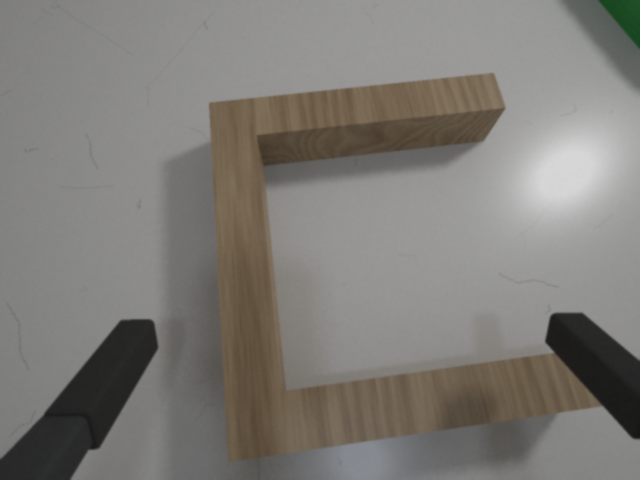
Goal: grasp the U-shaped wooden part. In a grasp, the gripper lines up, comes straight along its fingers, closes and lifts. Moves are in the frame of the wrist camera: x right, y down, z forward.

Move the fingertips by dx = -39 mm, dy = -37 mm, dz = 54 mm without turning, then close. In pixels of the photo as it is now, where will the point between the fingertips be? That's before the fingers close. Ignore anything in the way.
(244, 209)

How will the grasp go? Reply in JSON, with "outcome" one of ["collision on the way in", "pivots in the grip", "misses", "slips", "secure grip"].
{"outcome": "secure grip"}

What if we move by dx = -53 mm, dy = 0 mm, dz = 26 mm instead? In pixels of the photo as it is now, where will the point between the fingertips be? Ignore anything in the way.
(187, 314)

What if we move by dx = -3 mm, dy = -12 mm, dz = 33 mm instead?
(336, 276)

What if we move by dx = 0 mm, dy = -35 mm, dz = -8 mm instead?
(355, 199)

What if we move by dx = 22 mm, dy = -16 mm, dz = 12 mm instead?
(424, 269)

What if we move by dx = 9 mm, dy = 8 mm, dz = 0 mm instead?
(388, 361)

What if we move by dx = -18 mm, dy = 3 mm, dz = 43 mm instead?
(296, 315)
